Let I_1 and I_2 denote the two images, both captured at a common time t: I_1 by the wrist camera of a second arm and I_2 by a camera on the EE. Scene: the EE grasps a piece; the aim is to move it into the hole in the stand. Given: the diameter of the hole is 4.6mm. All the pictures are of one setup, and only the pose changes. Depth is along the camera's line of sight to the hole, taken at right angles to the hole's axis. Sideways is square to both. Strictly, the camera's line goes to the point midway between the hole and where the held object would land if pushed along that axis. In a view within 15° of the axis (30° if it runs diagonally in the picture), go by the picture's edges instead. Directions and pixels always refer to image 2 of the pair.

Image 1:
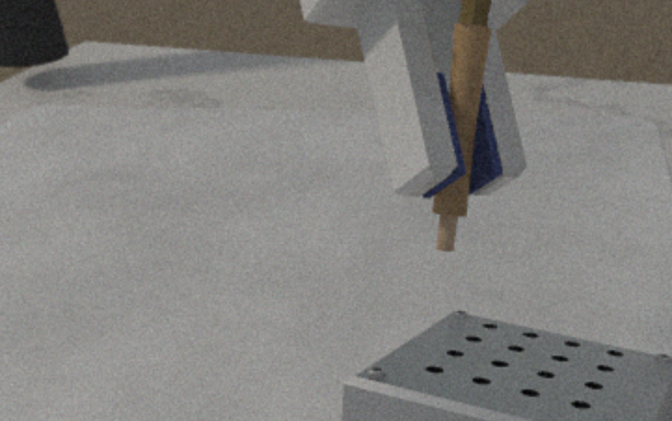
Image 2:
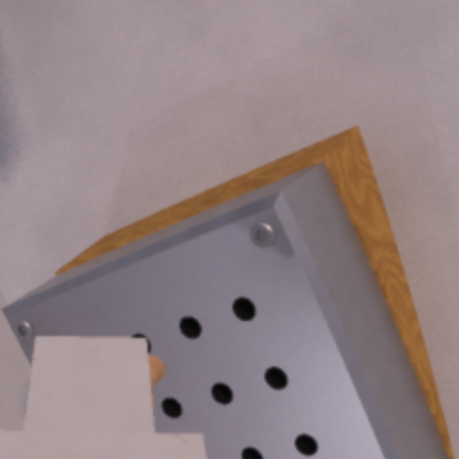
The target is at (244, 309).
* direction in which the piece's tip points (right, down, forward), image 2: [0.51, -0.50, 0.70]
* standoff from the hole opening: 2.99 cm

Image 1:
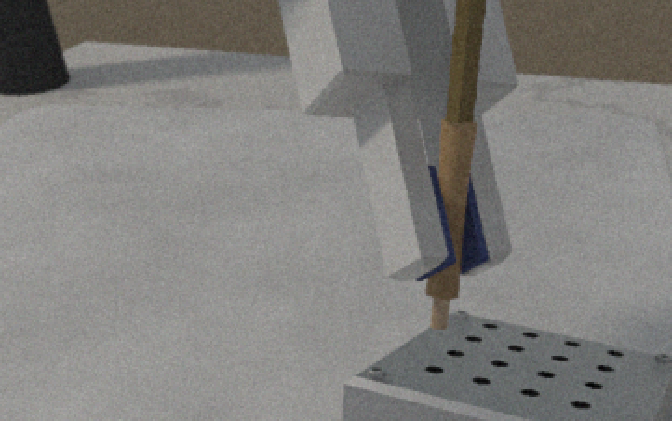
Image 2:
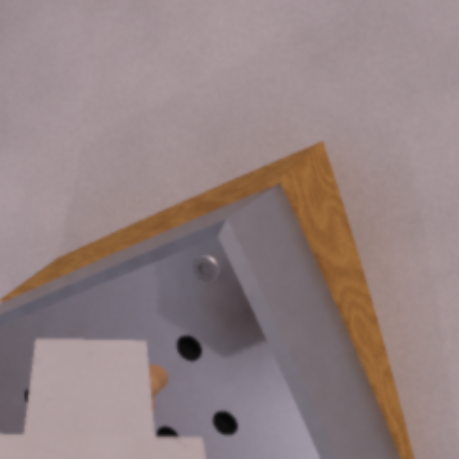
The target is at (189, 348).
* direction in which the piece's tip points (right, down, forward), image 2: [0.54, -0.43, 0.72]
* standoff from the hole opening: 1.07 cm

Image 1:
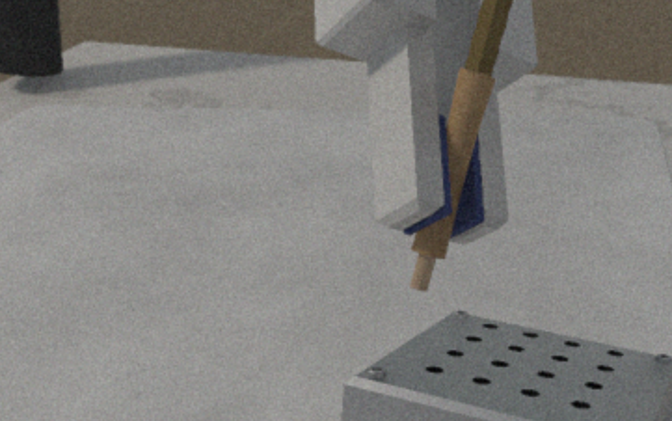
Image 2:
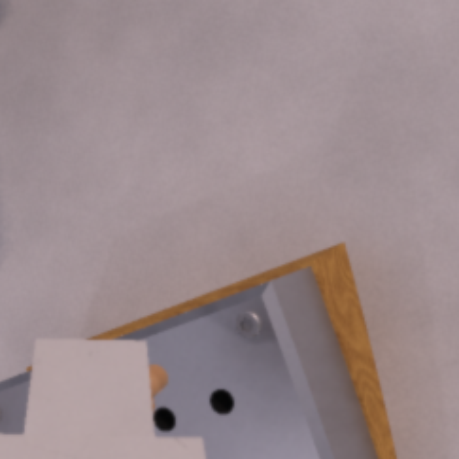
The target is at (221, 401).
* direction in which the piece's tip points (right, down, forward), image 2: [0.54, -0.43, 0.72]
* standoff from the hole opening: 2.17 cm

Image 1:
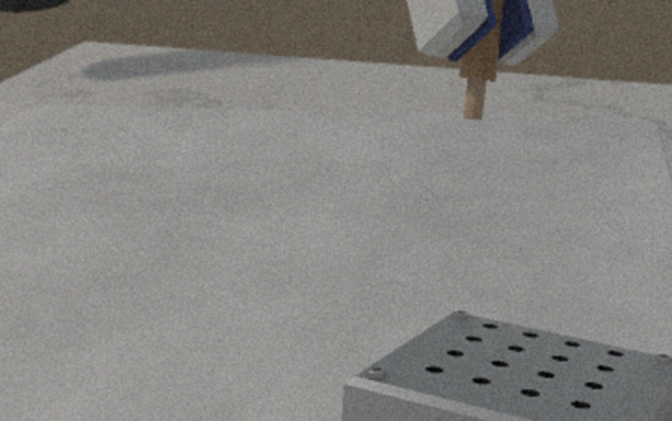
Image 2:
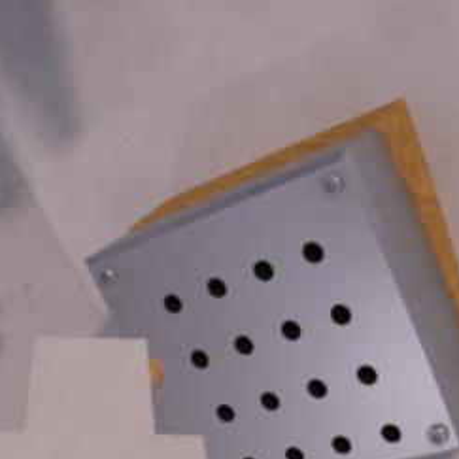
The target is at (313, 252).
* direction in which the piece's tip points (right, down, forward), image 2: [0.52, -0.48, 0.71]
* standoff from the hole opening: 5.85 cm

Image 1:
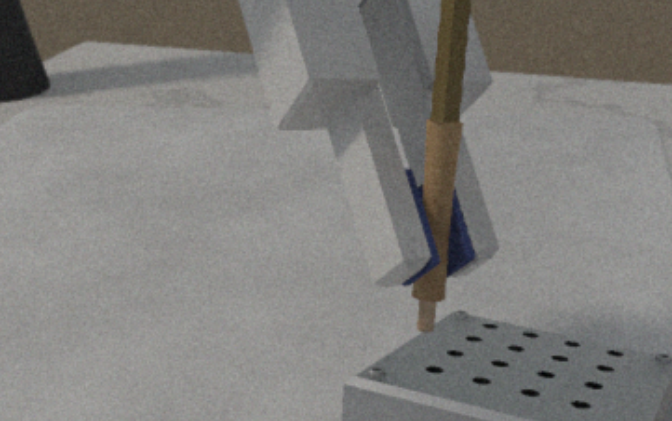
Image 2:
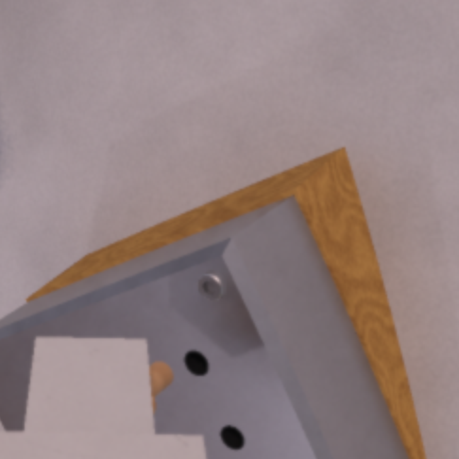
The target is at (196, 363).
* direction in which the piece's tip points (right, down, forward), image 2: [0.60, -0.46, 0.65]
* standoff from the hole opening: 1.05 cm
